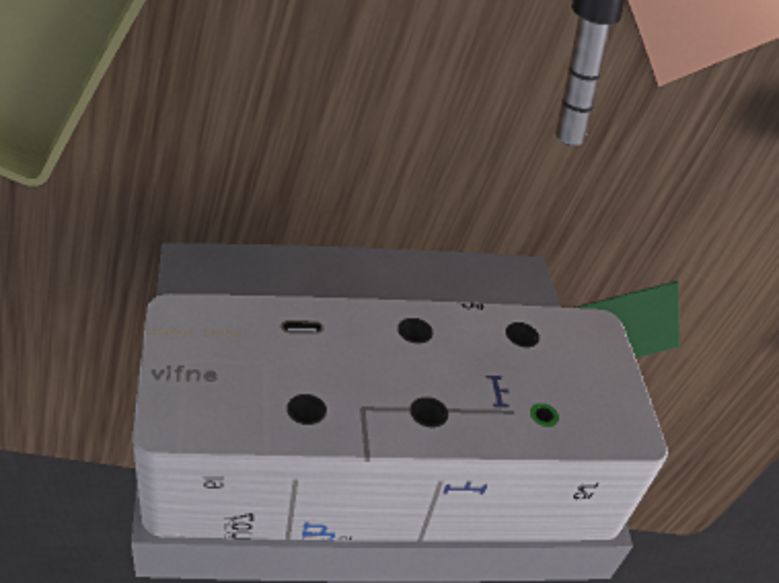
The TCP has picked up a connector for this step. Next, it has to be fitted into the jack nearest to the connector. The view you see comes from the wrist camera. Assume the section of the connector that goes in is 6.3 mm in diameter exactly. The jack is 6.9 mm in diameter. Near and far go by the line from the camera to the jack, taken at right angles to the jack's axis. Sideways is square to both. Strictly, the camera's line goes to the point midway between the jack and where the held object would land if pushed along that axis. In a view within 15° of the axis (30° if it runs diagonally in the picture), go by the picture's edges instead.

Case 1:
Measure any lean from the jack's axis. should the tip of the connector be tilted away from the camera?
no
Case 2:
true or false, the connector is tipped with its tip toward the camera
false
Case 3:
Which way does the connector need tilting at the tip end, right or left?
Left
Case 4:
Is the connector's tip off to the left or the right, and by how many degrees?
The right, 2.2°
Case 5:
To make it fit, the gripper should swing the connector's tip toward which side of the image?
Left
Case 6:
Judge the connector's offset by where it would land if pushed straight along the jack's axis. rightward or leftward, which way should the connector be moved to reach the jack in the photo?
rightward
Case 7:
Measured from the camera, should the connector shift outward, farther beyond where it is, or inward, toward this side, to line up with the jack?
Inward
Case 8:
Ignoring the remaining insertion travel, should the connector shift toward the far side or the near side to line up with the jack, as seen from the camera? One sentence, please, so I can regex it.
It should shift toward the near side.
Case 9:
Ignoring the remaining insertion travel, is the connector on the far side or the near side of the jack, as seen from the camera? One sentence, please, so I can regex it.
It is on the far side.
